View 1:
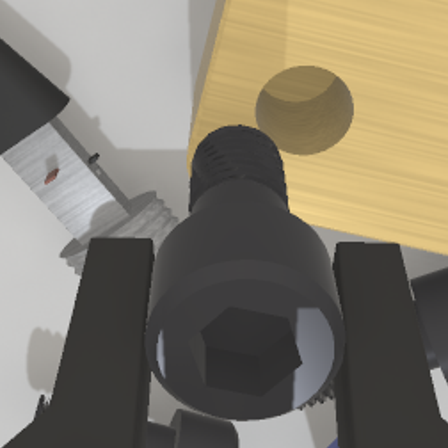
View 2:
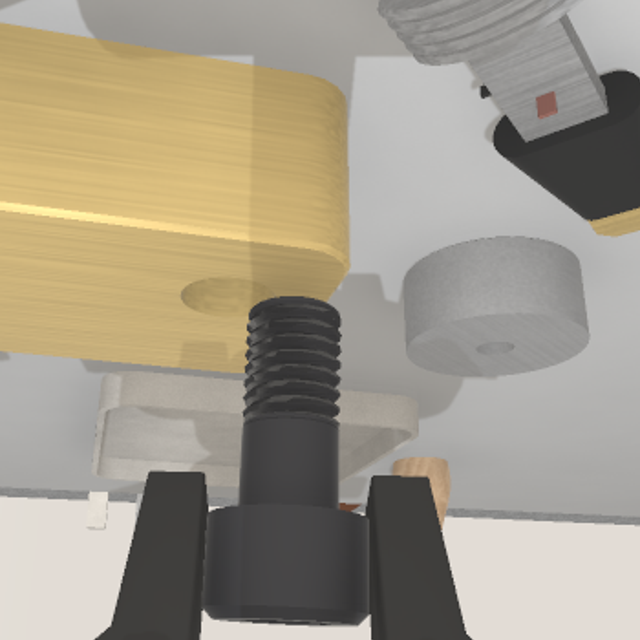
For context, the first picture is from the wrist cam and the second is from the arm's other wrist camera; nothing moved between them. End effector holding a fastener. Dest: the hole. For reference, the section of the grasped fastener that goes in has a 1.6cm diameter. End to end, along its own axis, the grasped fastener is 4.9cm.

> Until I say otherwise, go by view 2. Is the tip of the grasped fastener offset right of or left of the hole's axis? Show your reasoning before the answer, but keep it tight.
Tip at (294, 314), hole at (228, 298)
Gap along the axis ≈ 6.1 mm
Pushed straight in, it lands at (294, 281)
Its miss has a component of 65.7 px right
Scale that way ≈ 5.7 px/mm
Offset = 65.7 / 5.7 = 11.5 mm
Answer: right
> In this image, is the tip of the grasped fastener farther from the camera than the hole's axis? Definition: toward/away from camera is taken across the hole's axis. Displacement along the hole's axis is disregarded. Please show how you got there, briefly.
View 2: tip at (294, 314), hole at (228, 298)
View 1: tip at (236, 164), hole at (304, 111)
Let g be the gap along the axis, d the offset away from view 2's camera, and s the offset to the right in view 2
s ≈ 11.5 mm
In view 2 it looks 2.2 mm out along the axis: 0.91 g + 0.42 d - 0.02 s = 2.2
In view 1 it looks 7.0 mm out along the axis: 0.41 g - 0.89 d - 0.2 s = 7.0
Solving: g = 6.2 mm, d = -7.6 mm
Answer: no
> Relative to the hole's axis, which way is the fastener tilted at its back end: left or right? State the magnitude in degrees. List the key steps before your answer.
Tip at (294, 314)
30 mm back along its center line: (288, 491)
If it were straight, that would be at (293, 491)
The difference has a component of 4.3 px left
At about 6.44 px/mm, that's 4.3 / 6.44 = 0.7 mm
Its back end leans asin(0.7 / 30) = 1° that way, so its tip points right
Answer: left, 1 degree
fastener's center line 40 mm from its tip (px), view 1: (243, 305)
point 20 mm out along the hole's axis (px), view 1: (313, 164)
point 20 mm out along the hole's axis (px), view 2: (224, 404)
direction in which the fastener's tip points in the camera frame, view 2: [0.05, -0.94, 0.34]
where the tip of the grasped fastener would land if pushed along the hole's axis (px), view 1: (236, 148)
